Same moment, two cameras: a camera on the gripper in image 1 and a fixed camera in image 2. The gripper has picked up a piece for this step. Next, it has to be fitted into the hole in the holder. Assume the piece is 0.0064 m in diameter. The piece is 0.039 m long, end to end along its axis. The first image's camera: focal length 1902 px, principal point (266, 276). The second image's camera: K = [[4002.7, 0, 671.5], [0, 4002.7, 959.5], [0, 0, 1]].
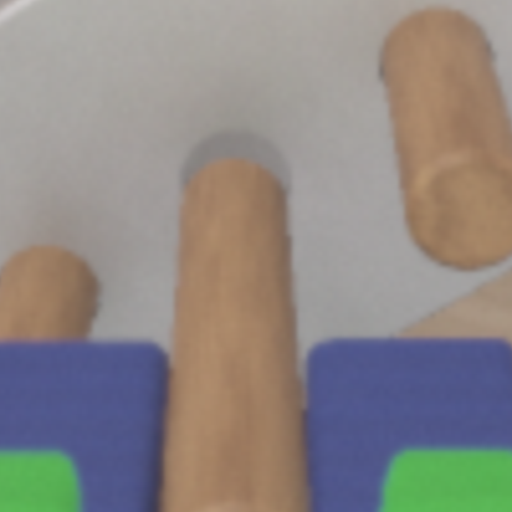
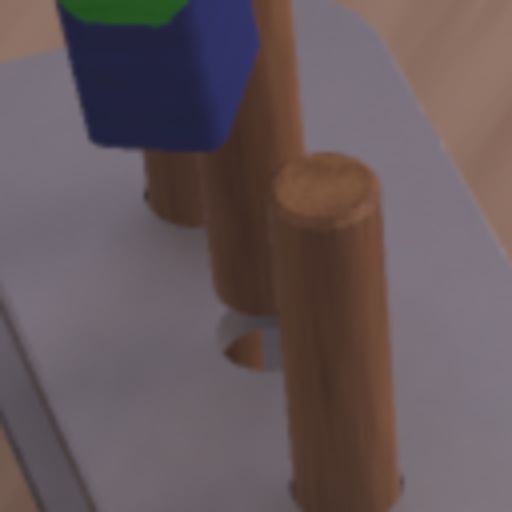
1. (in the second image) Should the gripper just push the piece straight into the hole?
Yes. It's lined up and straight, so guide it straight in.
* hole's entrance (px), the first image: (236, 181)
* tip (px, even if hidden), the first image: (234, 206)
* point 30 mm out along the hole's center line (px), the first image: (221, 418)
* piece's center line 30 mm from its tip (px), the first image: (235, 460)
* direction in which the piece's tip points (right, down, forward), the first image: [-0.02, -0.41, 0.91]
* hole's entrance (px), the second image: (269, 333)
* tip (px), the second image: (265, 285)
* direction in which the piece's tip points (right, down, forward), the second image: [0.00, 0.60, 0.80]
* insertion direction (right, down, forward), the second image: [-0.01, 0.62, 0.79]
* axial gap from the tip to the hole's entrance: 4.0 mm
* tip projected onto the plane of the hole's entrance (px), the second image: (270, 333)
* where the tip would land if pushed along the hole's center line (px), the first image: (235, 181)
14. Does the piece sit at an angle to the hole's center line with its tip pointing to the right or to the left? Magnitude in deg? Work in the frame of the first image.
left, 1°
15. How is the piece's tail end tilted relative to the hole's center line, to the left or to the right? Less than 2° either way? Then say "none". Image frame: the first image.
none
